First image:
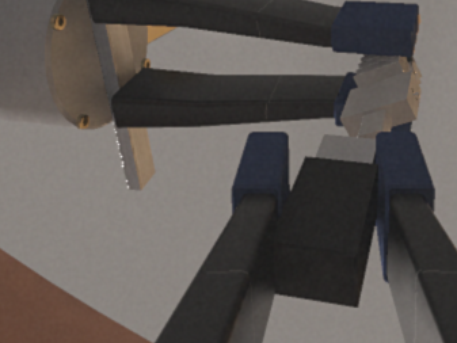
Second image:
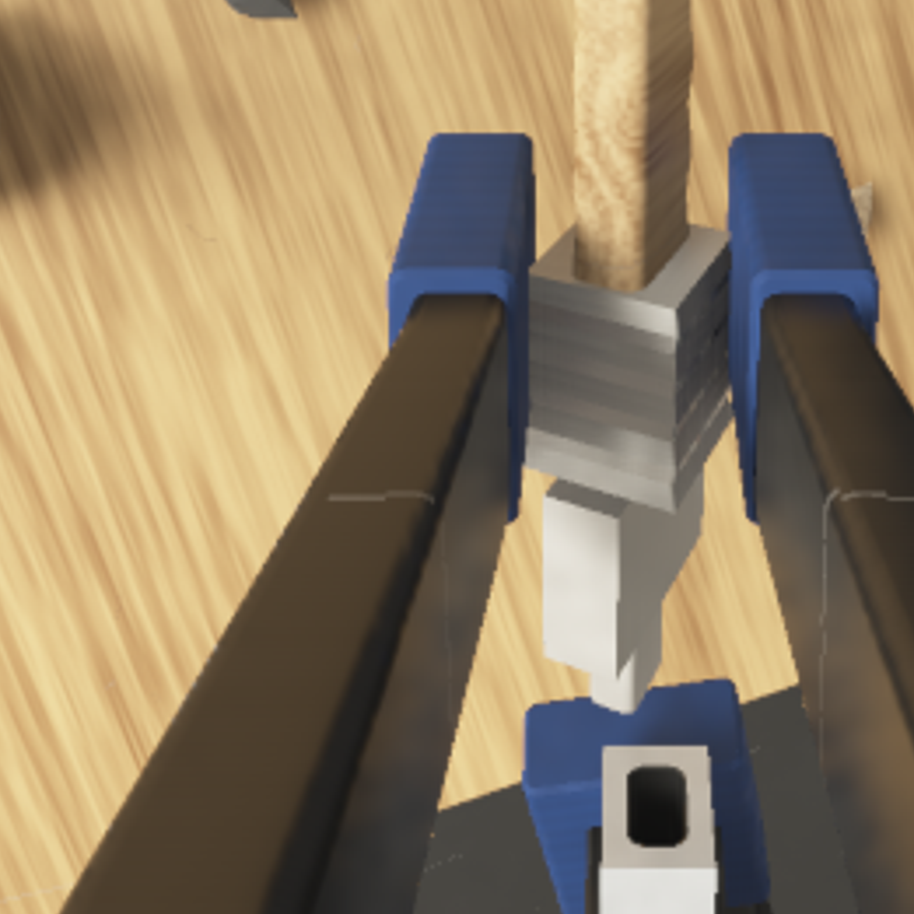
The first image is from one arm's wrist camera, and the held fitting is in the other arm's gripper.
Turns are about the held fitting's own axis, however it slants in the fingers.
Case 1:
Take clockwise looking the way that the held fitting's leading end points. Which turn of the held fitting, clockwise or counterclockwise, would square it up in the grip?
Counterclockwise
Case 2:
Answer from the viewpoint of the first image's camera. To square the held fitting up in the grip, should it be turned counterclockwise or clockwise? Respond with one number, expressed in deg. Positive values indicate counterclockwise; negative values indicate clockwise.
-24
